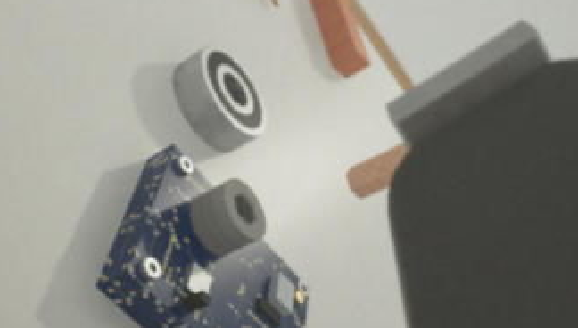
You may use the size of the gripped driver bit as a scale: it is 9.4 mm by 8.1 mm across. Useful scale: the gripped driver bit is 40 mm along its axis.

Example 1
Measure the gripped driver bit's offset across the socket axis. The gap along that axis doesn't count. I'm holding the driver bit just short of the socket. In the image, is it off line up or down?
down
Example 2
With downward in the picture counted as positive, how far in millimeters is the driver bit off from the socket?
+7.4 mm
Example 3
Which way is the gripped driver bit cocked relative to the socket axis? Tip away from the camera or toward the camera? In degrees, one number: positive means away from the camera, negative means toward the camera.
4
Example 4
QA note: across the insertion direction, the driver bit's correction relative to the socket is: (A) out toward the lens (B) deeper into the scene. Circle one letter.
A
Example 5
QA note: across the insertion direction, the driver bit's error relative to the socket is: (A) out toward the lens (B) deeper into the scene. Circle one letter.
B
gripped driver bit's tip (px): (354, 184)
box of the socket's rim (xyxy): [235, 193, 256, 223]
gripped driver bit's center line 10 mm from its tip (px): (386, 169)
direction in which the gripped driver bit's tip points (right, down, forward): [-0.73, 0.45, 0.52]
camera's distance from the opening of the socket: 20.0 cm
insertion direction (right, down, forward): [-0.75, 0.49, 0.45]
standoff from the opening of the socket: 0.0296 m
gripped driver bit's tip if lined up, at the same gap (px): (335, 162)
